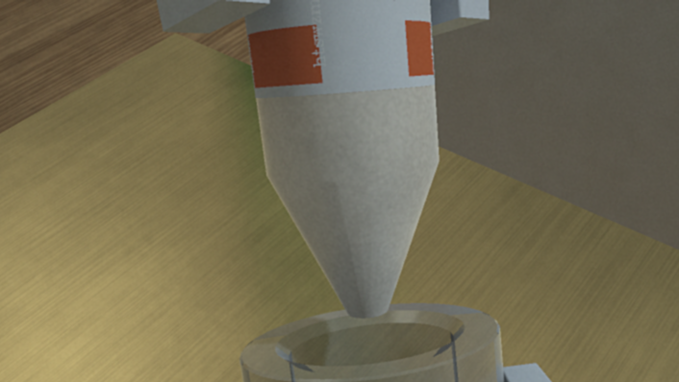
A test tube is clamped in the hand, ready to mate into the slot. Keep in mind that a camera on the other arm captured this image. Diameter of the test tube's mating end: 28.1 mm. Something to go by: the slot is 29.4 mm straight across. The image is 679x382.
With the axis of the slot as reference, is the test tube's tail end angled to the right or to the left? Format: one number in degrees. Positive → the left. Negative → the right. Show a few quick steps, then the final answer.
Tip at (367, 311)
50 mm back along its center line: (337, 3)
If it were straight, that would be at (332, 9)
The difference has a component of 5.4 px to the right
At about 6.41 px/mm, that's 5.4 / 6.41 = 0.8 mm
Its tail end leans asin(0.8 / 50) = 1° that way, so its tip points to the left
So: -1

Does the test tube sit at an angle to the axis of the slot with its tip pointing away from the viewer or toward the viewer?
Away
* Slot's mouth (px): (370, 334)
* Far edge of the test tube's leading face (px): (367, 304)
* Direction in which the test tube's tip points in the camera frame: [0.07, 0.95, 0.29]
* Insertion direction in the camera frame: [0.10, 0.98, 0.19]
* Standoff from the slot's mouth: 4.4 mm
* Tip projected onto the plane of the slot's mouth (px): (370, 335)
